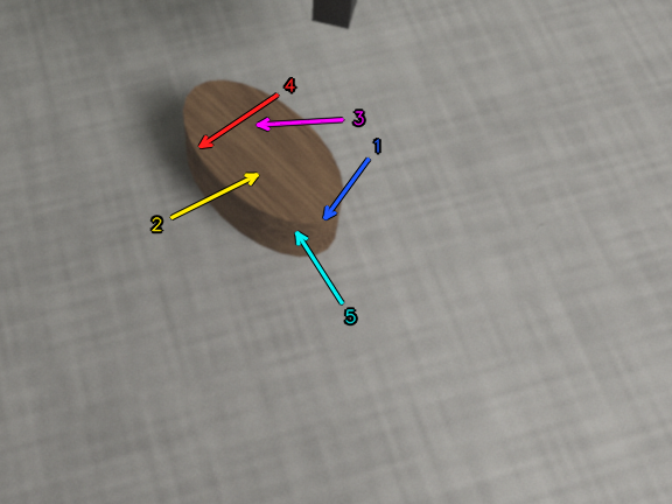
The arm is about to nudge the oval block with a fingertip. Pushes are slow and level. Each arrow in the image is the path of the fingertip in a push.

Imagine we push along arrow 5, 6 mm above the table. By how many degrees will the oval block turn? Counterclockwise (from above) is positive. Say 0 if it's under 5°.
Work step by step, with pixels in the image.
The push goes from (341, 302) to (297, 233).
In the image, it goes mostly up.
The center of mass is at (261, 167). Projected to the push's height, it's at (260, 177).
The push's line passes through the center of mass.
Pushing up, through the center of mass, slides it with almost no turn.
Answer: 0
